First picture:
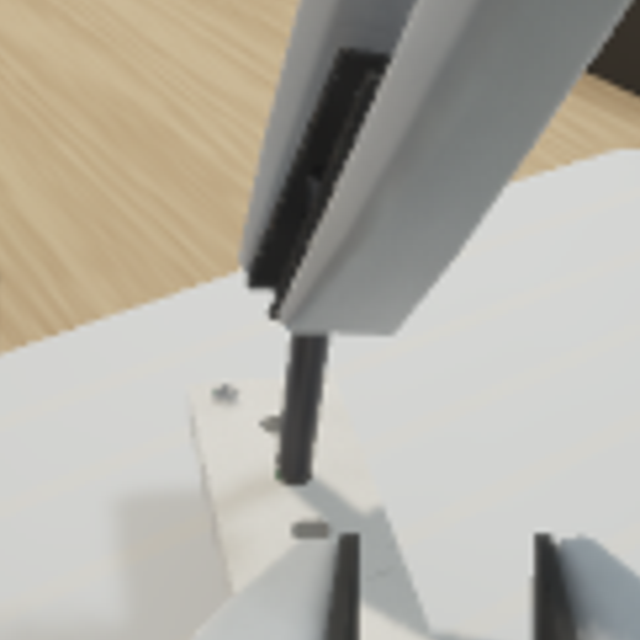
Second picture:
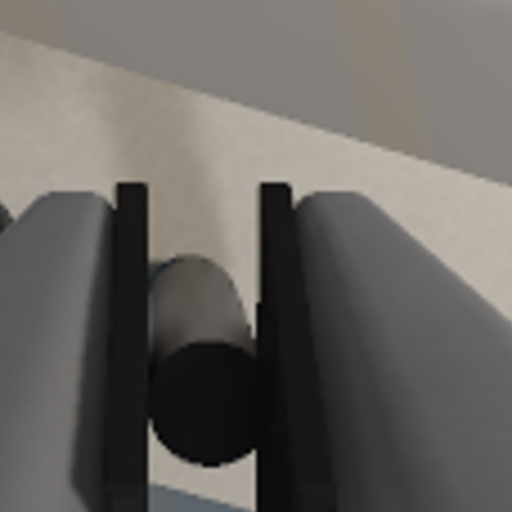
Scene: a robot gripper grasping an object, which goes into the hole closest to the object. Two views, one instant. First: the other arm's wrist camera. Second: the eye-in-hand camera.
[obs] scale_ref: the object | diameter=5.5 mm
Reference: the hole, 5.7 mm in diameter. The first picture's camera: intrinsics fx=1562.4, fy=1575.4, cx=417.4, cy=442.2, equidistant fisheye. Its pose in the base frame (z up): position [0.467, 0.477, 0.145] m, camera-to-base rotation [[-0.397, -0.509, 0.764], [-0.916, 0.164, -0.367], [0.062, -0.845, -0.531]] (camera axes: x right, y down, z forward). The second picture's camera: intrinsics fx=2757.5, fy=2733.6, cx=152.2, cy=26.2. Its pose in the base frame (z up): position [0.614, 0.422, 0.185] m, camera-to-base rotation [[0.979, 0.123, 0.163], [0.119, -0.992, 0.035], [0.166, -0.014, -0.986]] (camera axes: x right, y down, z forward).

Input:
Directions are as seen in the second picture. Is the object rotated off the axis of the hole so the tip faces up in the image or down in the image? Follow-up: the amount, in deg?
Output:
0 degrees
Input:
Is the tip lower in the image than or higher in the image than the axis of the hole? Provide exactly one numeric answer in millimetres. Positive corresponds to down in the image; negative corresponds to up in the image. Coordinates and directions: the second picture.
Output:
0.0
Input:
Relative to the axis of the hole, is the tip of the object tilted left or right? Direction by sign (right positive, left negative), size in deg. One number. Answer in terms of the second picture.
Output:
10
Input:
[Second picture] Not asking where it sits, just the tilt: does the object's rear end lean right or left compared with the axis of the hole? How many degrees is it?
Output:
left, 10 degrees
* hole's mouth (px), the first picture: [293, 475]
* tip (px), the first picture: [293, 464]
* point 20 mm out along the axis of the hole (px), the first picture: [296, 354]
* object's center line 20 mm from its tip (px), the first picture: [308, 355]
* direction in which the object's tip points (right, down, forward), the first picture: [-0.15, 0.75, 0.64]
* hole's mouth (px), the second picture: [188, 301]
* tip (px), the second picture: [193, 302]
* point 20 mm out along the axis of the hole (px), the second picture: [254, 332]
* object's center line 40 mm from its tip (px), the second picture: [206, 379]
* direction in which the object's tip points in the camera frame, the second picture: [0.00, 0.01, 1.00]
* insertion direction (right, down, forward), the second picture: [-0.17, 0.01, 0.99]
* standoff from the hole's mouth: 1.8 mm
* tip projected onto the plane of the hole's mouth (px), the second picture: [188, 300]
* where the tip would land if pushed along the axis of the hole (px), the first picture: [293, 475]
